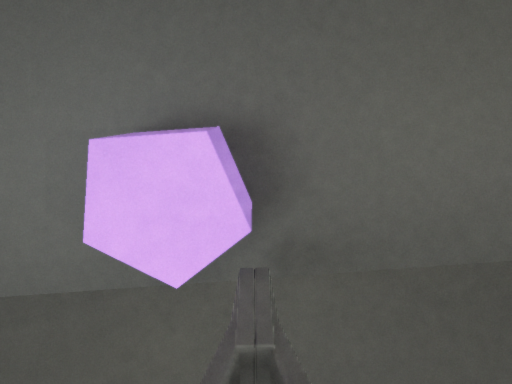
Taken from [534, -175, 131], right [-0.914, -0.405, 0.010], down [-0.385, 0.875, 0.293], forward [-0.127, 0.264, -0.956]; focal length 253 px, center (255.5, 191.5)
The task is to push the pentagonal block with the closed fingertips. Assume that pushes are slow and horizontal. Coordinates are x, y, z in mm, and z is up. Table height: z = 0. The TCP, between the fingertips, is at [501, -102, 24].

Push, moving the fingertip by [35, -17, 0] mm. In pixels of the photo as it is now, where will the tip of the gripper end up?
[198, 231]

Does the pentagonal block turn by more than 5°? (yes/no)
no
